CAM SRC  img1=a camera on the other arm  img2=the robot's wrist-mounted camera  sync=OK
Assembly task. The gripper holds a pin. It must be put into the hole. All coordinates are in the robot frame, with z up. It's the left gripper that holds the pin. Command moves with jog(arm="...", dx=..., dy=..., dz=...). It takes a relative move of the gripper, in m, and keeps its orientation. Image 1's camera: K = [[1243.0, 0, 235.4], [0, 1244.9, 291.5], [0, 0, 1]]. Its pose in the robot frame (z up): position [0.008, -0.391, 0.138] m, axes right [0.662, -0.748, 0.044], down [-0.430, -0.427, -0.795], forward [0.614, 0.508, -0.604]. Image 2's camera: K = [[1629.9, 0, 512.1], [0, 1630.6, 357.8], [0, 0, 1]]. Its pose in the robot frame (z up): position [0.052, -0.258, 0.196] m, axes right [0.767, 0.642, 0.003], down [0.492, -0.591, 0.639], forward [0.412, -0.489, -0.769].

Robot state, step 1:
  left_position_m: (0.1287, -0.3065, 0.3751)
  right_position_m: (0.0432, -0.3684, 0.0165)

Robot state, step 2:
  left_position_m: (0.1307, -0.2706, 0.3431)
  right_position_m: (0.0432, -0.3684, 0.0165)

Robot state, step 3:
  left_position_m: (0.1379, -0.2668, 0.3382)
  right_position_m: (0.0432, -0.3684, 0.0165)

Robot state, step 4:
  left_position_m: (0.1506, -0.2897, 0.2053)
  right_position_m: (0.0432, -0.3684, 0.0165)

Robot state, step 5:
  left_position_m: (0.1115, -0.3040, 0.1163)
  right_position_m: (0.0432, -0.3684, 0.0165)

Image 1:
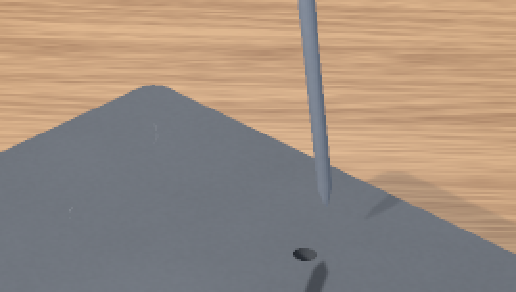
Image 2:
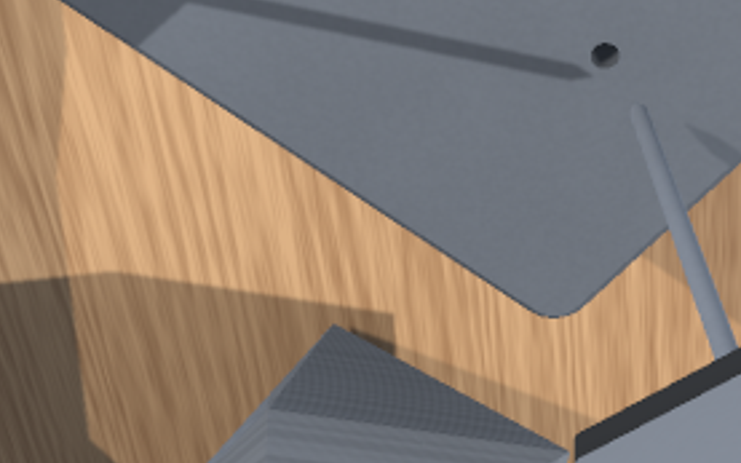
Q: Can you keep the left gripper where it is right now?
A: jog(arm="left", dx=0.0000, dy=0.0000, dz=0.0000)
